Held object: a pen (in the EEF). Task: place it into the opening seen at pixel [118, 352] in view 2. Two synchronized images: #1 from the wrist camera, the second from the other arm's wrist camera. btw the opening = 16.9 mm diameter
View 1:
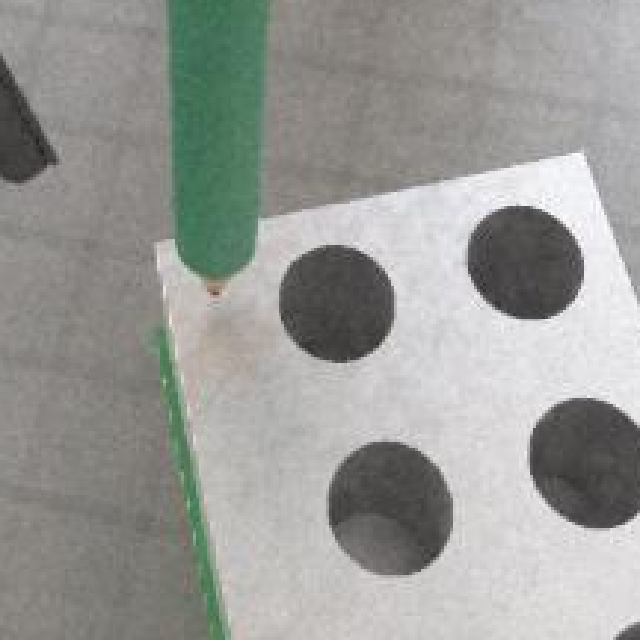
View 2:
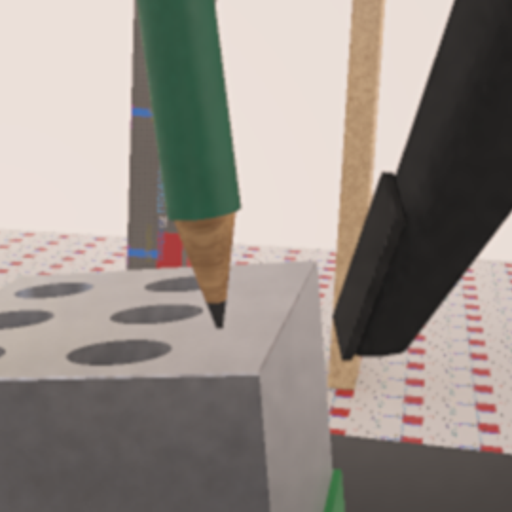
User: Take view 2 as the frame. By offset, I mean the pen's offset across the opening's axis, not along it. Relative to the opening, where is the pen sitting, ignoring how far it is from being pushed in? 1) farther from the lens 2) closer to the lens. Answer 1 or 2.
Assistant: 2
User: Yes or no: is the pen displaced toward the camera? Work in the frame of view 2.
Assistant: Yes
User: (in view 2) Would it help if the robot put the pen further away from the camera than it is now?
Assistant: Yes
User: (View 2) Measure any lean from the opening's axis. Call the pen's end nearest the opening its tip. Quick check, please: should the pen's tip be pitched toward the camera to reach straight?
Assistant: Yes
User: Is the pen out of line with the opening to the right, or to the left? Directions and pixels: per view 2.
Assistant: right
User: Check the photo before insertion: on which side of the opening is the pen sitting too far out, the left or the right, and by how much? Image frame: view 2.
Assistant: The right, 15.8 mm
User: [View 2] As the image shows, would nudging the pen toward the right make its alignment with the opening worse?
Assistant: Yes
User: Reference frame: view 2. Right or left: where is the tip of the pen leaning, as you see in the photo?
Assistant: right
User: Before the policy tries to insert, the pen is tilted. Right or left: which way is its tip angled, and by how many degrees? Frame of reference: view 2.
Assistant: Right, 3 degrees
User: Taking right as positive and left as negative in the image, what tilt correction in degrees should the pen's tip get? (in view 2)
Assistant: -3°
